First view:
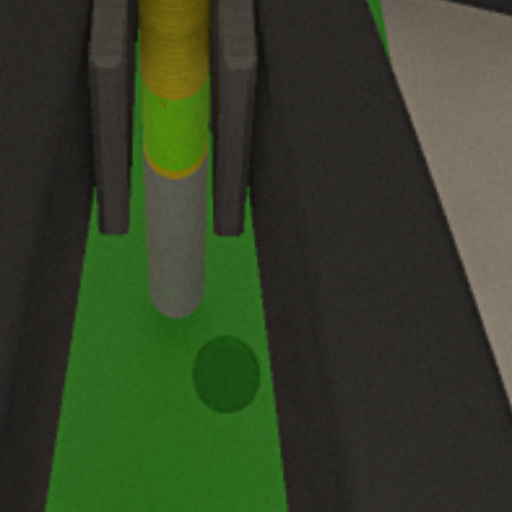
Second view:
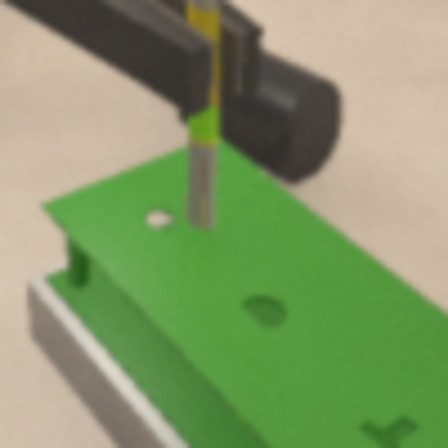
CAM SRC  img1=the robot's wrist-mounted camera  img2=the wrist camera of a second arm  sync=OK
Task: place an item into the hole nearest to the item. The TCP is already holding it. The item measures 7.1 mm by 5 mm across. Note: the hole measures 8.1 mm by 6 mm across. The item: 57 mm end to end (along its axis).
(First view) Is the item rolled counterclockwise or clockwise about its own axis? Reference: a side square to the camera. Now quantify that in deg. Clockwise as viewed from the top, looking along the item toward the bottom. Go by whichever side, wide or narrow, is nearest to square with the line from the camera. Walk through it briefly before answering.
Across its bottom, its midline runs from [154, 287] to [199, 287]
Square to the camera, that would run from [154, 287] to [199, 286]
So it's rolled about 1° clockwise
Answer: 1 degree clockwise
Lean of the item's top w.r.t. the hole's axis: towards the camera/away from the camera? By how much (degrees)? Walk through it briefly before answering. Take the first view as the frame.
If it were straight, the item would be seen about 35° from end-on
It's seen about 32° from end-on
Its top leans 35 - 32 = 3° towards the camera, so its bottom points away from the camera
Answer: 3 degrees towards
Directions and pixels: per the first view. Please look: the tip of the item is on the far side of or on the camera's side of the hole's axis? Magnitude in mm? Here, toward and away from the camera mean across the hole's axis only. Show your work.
The first view: bottom at [176, 287], hole at [226, 373]
The second view: bottom at [200, 222], hole at [161, 218]
Let g be the gap along the axis, d the offset away from the first view's camera, and s the offset to the right in the first view
s ≈ -4.8 mm
In the first view it looks 7.4 mm out along the axis: 0.51 g + 0.86 d + 0.04 s = 7.4
In the second view it looks -0.5 mm out along the axis: 0.78 g - 0.52 d - 0.35 s = -0.5
Solving: g = 2.2 mm, d = 7.5 mm
Answer: 7.5 mm to the far side
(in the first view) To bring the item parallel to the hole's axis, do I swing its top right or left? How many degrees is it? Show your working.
Bottom at [176, 287]
30 mm back along its center line: [174, 60]
If it were straight, that would be at [181, 46]
The difference has a component of 5.4 px left
At about 14.02 px/mm, that's 5.4 / 14.02 = 0.4 mm
Its top leans asin(0.4 / 30) = 1° that way, so its bottom points right
Answer: 1 degree right
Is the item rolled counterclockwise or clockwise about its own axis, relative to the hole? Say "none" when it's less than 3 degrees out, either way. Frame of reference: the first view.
none
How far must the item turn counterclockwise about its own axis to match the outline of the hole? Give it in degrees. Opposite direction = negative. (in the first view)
0
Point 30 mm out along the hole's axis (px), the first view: [245, 148]
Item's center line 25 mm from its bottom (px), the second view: [202, 118]
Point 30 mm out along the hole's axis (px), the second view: [163, 99]
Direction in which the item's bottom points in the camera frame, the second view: [0.03, 0.91, 0.41]
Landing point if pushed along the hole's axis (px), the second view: [200, 230]
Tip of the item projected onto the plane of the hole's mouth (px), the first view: [176, 301]
